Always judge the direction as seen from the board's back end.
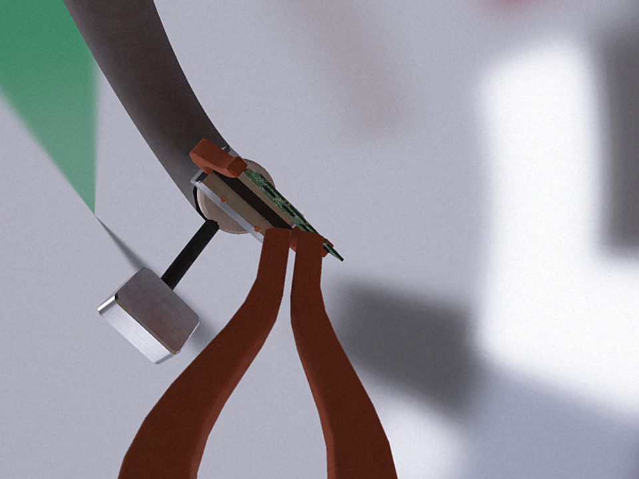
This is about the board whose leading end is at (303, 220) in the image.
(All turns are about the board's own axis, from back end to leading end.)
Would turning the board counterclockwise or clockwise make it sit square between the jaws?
clockwise

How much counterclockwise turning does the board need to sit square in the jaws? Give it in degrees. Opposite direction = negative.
-2.4
